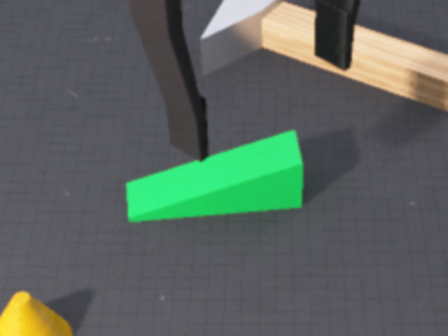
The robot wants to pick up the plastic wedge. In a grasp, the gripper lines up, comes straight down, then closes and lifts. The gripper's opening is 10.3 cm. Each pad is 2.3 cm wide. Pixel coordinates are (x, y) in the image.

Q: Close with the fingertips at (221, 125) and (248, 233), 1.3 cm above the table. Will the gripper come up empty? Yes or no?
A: No
